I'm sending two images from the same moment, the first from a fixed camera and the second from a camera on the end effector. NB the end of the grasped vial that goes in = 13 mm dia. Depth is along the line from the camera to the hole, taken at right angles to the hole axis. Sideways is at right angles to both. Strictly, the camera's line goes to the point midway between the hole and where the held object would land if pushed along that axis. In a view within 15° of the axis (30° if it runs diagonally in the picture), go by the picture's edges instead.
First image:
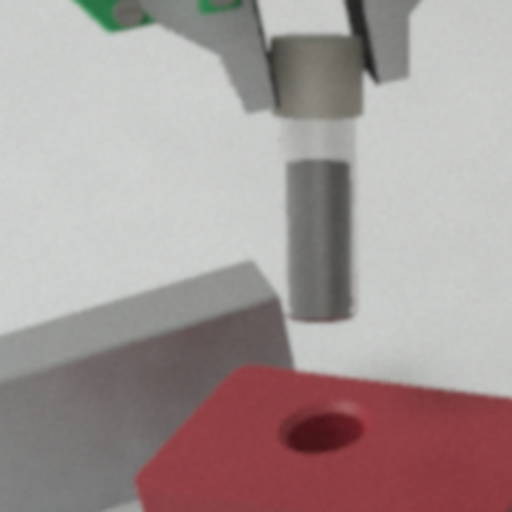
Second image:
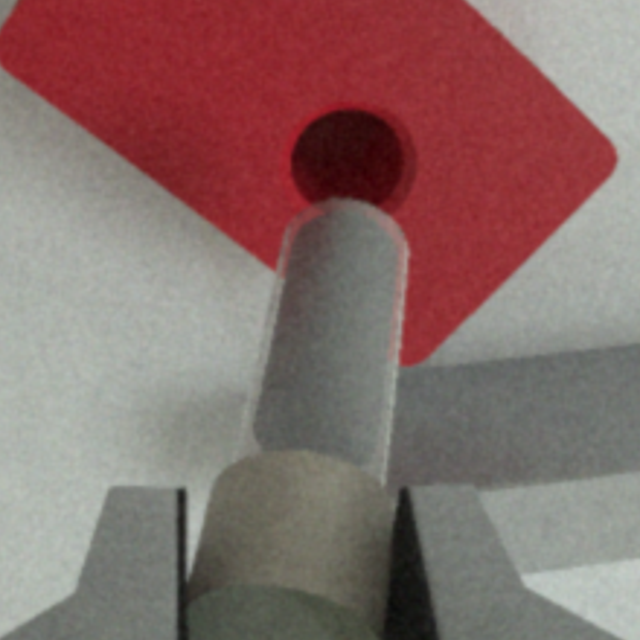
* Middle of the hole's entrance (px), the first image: (324, 427)
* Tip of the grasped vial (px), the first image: (320, 316)
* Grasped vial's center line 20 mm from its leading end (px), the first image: (318, 201)
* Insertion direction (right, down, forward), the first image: [0.10, 0.83, 0.56]
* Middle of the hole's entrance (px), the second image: (348, 167)
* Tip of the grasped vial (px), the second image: (346, 244)
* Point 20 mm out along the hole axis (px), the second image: (374, 235)
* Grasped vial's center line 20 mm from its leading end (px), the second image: (324, 382)
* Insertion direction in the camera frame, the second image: [0.00, -0.50, 0.87]
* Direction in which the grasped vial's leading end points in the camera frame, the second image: [0.21, -0.70, 0.69]
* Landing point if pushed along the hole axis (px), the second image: (321, 168)
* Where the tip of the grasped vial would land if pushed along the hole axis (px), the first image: (342, 421)
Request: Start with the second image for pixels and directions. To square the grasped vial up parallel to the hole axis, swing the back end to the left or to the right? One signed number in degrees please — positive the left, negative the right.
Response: -17
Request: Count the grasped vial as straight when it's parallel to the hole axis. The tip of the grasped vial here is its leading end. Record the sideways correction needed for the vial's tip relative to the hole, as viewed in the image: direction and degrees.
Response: Left, 17°
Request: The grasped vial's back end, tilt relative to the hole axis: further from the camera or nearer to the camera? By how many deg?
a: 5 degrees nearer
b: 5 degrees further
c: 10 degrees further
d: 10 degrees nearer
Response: c
